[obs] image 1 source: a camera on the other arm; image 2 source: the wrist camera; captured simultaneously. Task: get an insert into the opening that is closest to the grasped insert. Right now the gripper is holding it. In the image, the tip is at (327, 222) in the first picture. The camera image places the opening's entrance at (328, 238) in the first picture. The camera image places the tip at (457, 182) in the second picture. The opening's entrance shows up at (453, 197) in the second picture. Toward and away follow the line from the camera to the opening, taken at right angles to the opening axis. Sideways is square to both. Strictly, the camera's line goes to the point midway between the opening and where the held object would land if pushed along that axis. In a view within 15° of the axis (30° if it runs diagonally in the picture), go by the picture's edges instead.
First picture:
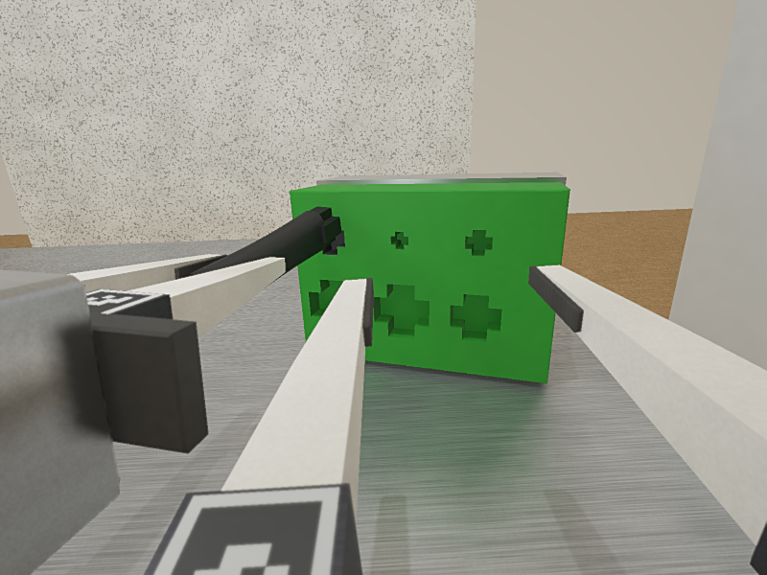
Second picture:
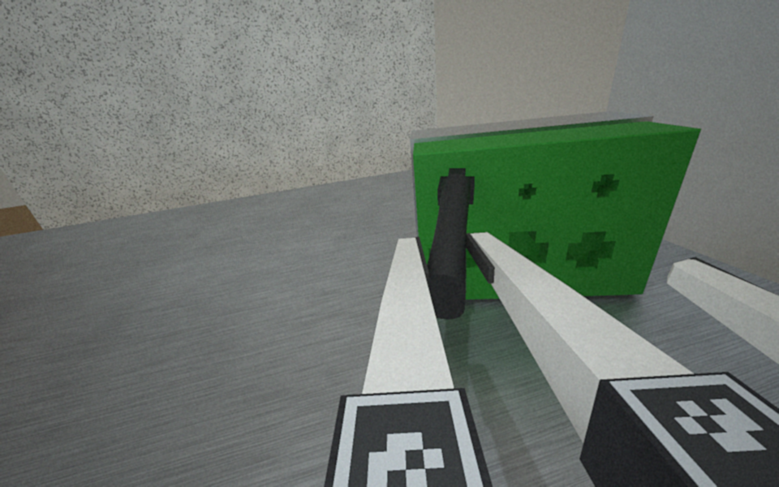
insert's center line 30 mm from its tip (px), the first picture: (290, 245)
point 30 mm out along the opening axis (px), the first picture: (300, 252)
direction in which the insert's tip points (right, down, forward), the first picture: [0.43, -0.46, 0.77]
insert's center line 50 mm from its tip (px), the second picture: (450, 241)
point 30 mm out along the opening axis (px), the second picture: (460, 218)
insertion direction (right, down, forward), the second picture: [0.08, -0.47, 0.88]
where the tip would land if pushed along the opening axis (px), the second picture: (456, 181)
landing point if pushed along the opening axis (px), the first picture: (329, 221)
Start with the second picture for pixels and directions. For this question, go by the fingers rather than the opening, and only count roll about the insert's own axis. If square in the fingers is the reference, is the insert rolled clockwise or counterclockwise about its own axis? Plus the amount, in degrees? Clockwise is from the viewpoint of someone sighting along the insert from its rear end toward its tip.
counterclockwise, 2°
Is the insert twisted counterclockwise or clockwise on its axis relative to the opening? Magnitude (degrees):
clockwise, 1°
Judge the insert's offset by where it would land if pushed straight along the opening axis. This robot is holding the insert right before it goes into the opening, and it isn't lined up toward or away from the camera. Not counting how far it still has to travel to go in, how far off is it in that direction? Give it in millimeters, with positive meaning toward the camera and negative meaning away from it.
+7.7 mm
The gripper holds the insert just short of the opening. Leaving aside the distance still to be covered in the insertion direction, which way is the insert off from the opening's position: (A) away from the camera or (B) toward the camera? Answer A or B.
B
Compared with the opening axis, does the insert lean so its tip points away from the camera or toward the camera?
toward
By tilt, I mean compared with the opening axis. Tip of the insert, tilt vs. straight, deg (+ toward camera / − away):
7°
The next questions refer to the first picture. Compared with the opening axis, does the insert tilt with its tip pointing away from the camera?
no
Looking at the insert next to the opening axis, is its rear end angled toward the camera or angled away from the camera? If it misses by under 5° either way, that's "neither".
away
